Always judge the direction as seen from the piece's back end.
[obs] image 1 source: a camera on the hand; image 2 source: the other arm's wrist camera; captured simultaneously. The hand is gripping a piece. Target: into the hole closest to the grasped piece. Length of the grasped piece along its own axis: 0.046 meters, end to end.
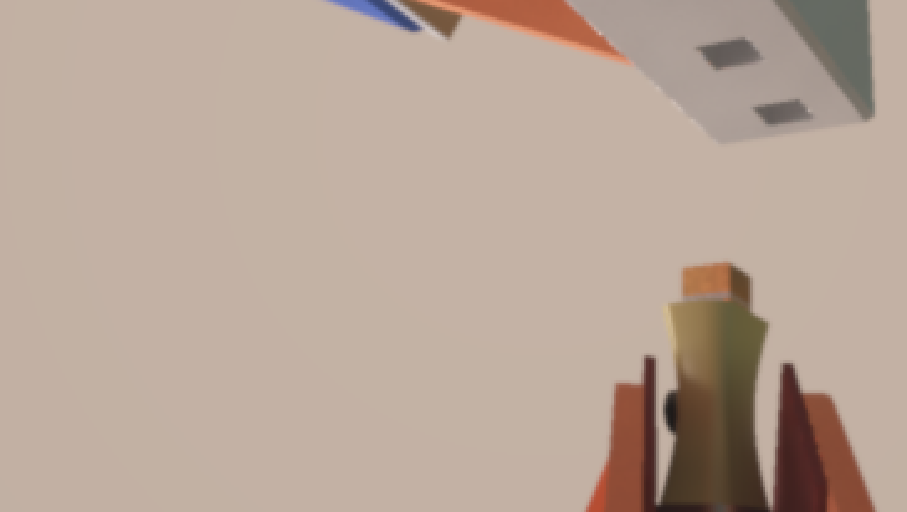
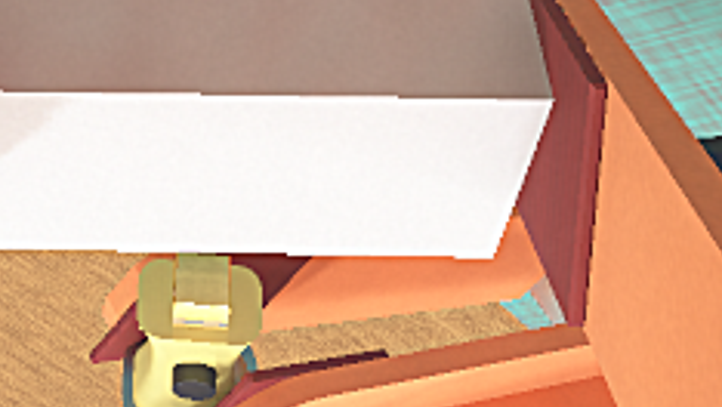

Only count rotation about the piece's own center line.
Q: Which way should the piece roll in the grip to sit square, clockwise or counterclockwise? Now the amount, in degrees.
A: 31° clockwise
